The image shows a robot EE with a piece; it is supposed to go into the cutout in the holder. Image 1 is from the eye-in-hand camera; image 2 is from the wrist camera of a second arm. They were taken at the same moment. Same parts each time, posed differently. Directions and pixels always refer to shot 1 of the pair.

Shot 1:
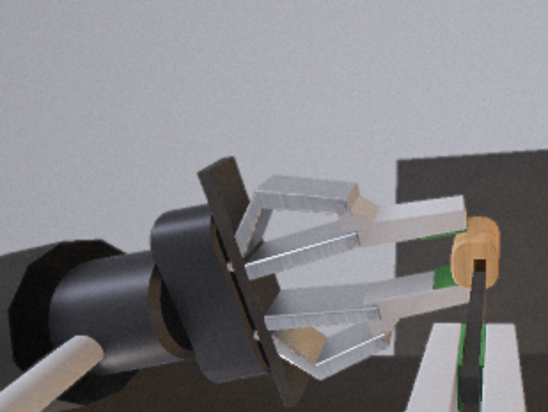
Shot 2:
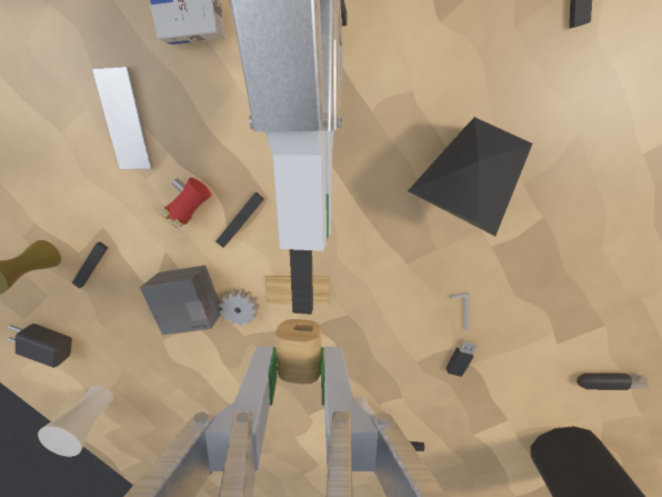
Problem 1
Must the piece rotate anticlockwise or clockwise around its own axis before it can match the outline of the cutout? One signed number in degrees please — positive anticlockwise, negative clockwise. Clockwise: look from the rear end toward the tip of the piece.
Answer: 0
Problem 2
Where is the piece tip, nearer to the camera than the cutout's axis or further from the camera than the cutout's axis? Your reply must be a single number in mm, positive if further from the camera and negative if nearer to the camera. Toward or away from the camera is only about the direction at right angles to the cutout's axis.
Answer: 0
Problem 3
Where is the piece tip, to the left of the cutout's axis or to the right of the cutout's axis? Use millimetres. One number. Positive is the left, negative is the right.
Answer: 0
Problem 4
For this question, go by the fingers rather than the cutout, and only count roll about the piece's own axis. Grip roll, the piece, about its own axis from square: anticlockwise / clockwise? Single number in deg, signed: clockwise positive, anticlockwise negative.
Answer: 0
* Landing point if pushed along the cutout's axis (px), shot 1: (480, 270)

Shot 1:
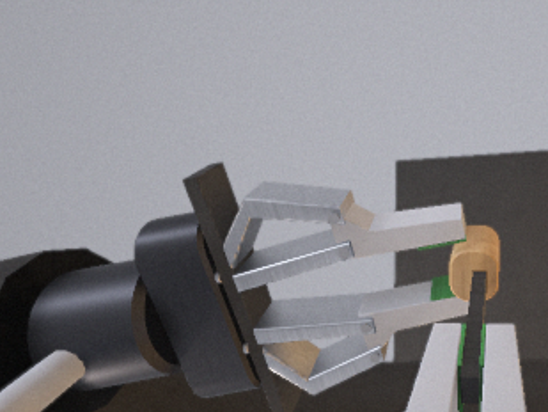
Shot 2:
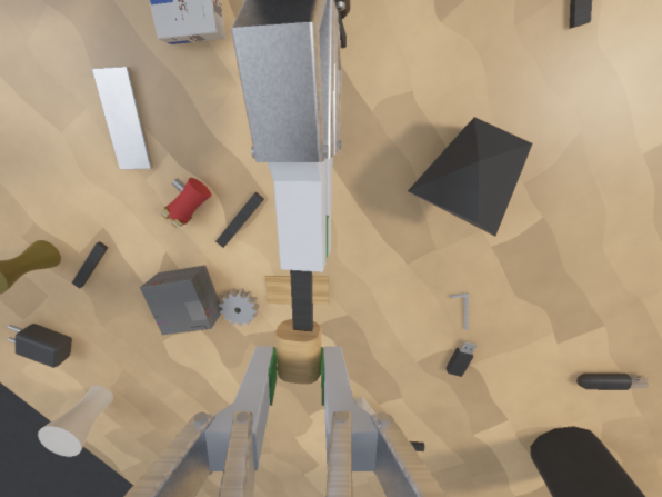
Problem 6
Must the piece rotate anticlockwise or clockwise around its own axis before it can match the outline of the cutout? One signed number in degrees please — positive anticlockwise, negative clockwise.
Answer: 0
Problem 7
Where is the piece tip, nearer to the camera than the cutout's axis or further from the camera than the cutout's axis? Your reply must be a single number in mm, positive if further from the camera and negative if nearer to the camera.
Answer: 0
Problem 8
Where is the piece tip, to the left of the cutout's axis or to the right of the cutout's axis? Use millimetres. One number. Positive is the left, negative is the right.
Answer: 0
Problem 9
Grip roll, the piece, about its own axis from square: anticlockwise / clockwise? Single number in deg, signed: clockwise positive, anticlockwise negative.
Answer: 0
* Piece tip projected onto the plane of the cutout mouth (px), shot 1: (479, 281)

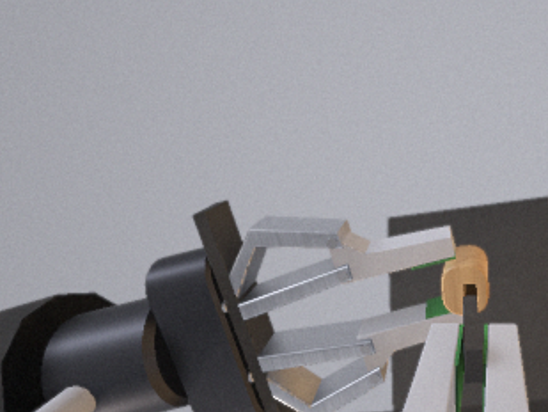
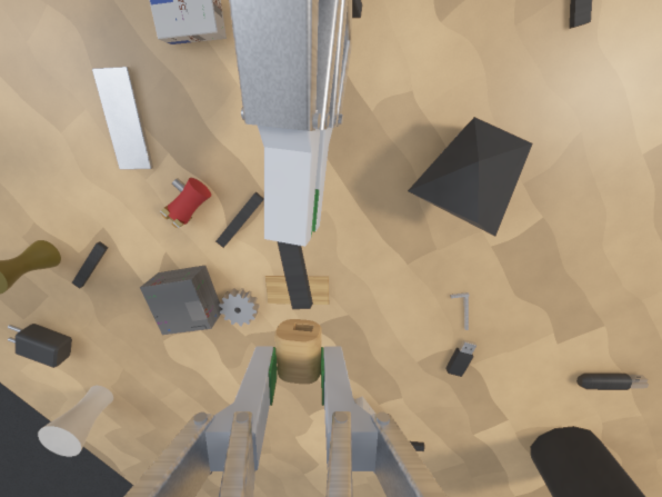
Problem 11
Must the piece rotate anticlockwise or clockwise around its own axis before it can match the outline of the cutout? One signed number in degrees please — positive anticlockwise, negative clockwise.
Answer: 3
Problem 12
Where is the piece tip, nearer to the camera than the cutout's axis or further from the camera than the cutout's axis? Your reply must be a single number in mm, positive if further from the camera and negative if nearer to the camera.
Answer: 0
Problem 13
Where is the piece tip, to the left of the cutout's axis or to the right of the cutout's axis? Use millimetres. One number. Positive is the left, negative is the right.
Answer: 0
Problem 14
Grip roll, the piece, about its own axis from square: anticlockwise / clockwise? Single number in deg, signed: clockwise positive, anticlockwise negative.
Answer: -1
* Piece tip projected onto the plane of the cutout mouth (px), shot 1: (470, 295)

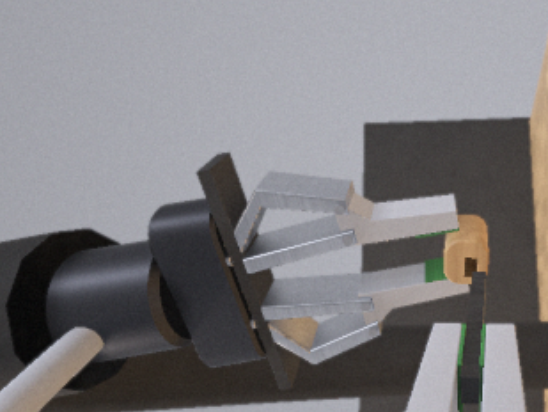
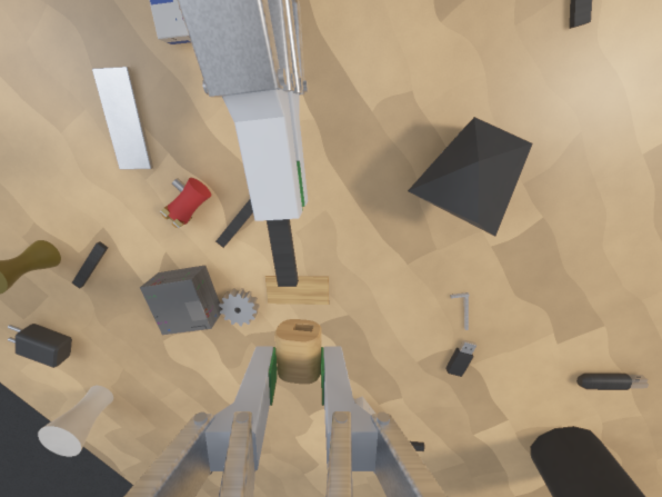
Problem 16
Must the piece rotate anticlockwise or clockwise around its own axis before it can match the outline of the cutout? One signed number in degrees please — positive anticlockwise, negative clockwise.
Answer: -3
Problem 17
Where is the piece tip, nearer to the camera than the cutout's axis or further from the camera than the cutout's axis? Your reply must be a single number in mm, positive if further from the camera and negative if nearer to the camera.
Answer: -8
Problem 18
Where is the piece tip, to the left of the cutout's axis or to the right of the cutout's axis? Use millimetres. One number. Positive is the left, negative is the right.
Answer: -3
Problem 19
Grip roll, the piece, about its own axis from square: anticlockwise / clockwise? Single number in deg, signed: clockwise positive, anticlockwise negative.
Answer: 0
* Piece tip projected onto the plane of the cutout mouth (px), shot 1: (478, 253)
